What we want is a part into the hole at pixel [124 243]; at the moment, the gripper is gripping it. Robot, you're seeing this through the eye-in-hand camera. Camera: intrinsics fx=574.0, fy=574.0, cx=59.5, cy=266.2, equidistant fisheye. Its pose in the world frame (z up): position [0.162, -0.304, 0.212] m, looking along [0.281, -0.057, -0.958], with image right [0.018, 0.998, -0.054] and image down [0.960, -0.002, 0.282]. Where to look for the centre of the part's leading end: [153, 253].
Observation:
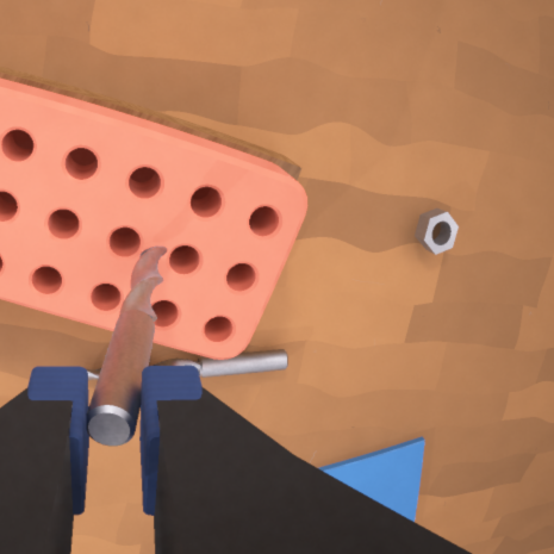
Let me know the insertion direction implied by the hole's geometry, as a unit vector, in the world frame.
[-0.10, 0.03, -0.99]
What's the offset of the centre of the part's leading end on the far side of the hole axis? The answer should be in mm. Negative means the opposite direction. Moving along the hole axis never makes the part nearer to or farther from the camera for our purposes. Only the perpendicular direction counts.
2.8
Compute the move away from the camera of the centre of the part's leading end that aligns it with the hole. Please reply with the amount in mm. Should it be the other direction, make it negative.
-2.8
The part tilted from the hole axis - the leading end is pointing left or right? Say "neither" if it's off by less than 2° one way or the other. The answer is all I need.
right
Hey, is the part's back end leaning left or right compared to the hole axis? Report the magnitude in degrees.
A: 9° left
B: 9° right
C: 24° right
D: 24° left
A
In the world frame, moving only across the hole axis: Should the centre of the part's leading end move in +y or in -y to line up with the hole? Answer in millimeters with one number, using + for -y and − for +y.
8.3
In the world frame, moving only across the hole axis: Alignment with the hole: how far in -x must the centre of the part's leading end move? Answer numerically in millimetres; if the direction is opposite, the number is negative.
1.6
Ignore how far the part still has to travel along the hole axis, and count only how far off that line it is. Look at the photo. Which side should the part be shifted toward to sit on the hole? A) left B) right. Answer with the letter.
A
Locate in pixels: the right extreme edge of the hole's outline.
[140, 241]
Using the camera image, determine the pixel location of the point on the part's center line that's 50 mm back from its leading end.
[133, 335]
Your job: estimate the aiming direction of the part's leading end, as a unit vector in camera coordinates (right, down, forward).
[0.23, -0.37, 0.90]
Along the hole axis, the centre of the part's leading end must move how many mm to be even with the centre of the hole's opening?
3.8 mm
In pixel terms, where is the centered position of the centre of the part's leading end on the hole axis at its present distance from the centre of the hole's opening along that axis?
[125, 247]
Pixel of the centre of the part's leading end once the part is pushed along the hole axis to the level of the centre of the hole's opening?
[152, 248]
